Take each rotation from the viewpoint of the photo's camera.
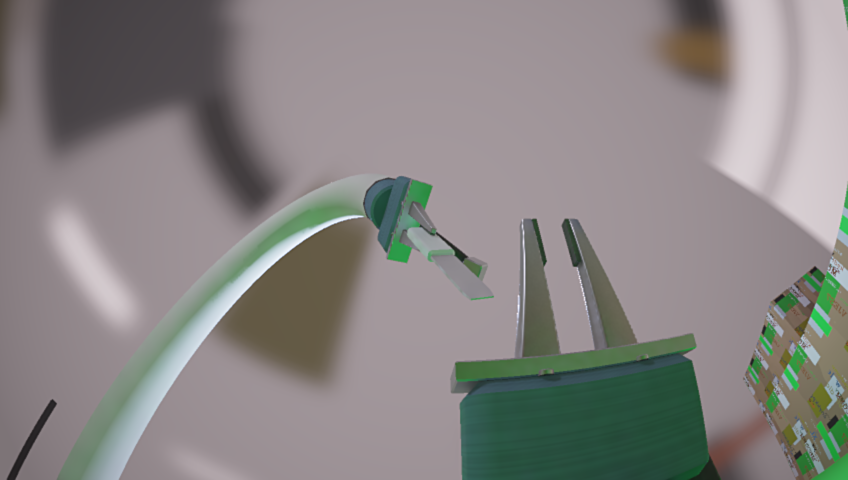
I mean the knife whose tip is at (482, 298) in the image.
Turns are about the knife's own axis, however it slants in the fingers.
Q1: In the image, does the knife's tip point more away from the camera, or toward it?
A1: toward
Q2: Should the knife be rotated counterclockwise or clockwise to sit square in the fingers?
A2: clockwise
